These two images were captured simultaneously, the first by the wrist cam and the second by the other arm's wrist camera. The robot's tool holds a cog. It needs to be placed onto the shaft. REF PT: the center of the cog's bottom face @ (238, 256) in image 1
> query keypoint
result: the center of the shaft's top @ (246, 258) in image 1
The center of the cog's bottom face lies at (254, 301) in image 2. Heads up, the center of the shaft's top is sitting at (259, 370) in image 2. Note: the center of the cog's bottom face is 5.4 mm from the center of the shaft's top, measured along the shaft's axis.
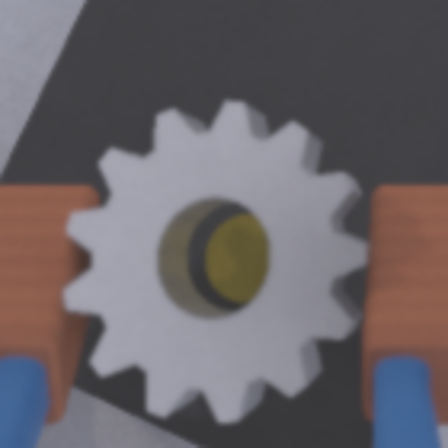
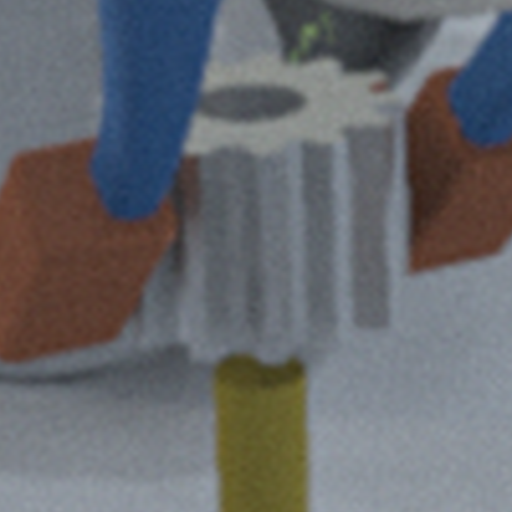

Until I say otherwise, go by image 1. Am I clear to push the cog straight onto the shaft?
Yes. It's lined up and straight, so guide it straight on.
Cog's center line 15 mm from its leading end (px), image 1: (214, 257)
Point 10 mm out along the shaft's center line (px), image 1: (232, 259)
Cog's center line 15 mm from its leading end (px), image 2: (248, 105)
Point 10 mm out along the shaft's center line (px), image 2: (255, 243)
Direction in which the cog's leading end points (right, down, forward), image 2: [0.06, 0.93, 0.37]
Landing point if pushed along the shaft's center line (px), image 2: (257, 369)
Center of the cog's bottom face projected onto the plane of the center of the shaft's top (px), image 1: (245, 255)
